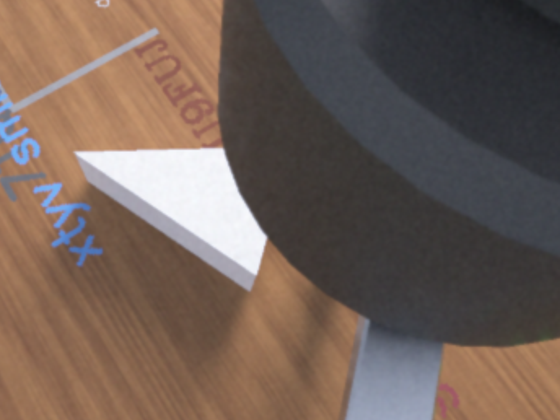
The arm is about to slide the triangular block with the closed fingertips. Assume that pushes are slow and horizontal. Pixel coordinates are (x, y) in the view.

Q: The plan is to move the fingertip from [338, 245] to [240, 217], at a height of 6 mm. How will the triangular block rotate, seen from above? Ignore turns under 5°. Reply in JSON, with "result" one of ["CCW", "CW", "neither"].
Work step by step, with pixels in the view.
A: In the view, it goes mostly left.
The center of mass is at [205, 202]. Projected to the push's height, it's at [205, 208].
The push's line passes through the center of mass.
Pushing left, through the center of mass, slides it with almost no turn.
Answer: {"result": "neither"}
